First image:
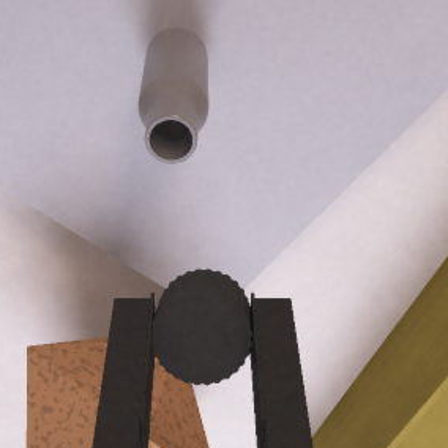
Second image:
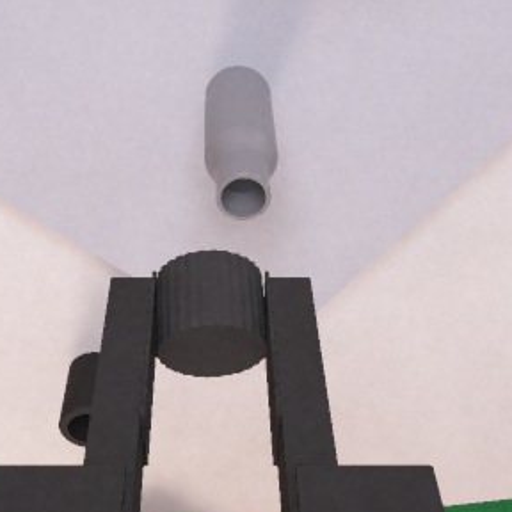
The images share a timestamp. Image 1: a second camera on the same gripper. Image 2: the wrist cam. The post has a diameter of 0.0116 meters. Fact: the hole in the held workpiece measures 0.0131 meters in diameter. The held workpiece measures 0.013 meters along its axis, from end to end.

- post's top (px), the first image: (171, 140)
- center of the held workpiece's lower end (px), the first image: (204, 313)
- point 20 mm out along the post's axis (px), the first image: (167, 185)
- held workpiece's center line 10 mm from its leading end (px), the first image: (202, 332)
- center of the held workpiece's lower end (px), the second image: (208, 280)
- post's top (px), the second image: (243, 197)
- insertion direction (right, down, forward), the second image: [0.00, -0.63, 0.78]
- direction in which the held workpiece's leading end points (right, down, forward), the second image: [-0.04, -0.86, 0.52]
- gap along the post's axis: 45.0 mm
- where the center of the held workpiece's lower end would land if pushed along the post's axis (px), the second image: (209, 144)
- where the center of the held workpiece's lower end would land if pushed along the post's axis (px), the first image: (203, 190)

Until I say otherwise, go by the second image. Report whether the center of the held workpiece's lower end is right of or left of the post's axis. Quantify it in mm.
left, 6.7 mm

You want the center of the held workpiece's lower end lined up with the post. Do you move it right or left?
right

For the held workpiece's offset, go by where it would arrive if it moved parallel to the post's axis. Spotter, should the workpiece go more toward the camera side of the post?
No

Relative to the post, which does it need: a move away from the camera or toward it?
away

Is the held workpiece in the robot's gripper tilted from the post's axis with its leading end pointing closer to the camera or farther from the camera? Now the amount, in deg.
closer, 20°

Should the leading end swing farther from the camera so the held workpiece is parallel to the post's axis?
yes
